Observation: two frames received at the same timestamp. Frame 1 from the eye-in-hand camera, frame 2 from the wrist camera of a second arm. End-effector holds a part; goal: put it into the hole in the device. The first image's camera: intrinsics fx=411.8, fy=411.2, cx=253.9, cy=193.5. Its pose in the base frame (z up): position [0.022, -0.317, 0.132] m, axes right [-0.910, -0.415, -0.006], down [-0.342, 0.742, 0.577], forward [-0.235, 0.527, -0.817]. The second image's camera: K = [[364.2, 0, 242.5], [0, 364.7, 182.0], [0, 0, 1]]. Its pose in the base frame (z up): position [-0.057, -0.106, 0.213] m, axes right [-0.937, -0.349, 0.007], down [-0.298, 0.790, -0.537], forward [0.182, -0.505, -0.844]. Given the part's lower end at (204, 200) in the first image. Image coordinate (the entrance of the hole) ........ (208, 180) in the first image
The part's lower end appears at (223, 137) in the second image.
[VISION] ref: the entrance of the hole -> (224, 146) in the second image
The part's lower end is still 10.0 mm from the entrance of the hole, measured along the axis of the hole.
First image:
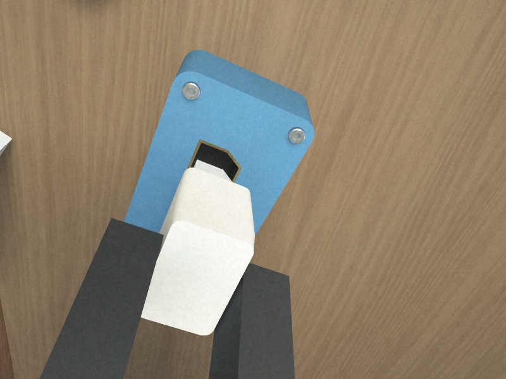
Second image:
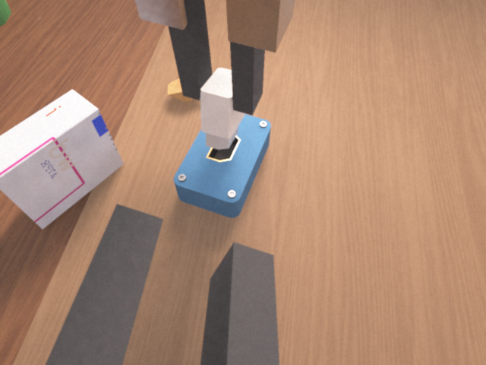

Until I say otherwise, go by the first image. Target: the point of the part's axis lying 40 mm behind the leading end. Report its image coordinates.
(193, 280)
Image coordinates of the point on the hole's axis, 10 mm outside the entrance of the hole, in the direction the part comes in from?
(205, 198)
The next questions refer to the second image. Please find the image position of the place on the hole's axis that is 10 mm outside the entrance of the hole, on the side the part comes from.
(224, 136)
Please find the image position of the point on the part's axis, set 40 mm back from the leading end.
(224, 82)
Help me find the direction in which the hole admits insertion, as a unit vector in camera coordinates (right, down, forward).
[-0.01, 0.54, 0.84]
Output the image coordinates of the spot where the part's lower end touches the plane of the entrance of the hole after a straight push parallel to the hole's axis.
(224, 147)
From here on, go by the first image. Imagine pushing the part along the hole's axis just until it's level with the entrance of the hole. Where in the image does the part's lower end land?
(207, 182)
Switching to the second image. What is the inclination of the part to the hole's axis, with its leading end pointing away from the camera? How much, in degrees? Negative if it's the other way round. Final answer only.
-10
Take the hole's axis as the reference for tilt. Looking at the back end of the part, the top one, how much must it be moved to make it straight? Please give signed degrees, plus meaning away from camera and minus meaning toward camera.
-10°
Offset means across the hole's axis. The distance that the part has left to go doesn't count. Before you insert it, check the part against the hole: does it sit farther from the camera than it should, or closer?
Closer
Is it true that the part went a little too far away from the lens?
No
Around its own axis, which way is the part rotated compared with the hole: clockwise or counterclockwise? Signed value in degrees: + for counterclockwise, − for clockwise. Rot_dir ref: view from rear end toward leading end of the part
0
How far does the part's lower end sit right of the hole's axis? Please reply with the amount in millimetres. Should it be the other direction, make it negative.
-0.5
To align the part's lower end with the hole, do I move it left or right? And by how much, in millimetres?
Right, 0.5 mm
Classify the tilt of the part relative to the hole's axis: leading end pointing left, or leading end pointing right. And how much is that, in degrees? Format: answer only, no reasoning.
Left, 3°
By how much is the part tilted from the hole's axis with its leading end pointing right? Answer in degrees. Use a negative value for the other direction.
-3
